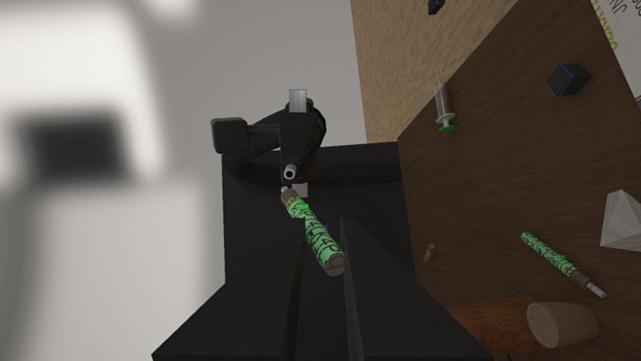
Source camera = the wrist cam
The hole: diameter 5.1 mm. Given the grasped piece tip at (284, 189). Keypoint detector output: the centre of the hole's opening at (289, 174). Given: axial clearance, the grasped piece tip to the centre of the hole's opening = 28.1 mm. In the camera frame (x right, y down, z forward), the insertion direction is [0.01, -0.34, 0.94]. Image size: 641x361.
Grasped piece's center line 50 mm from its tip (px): (311, 228)
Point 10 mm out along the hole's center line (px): (287, 179)
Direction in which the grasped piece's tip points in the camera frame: [-0.34, -0.31, 0.89]
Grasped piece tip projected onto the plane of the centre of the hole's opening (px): (289, 174)
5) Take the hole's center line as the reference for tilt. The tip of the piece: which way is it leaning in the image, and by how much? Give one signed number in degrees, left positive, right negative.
19°
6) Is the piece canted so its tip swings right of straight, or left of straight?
Left
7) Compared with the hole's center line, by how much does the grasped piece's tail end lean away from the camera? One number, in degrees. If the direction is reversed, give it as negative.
-7
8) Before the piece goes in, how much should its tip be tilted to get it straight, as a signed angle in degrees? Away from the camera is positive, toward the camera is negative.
-7°
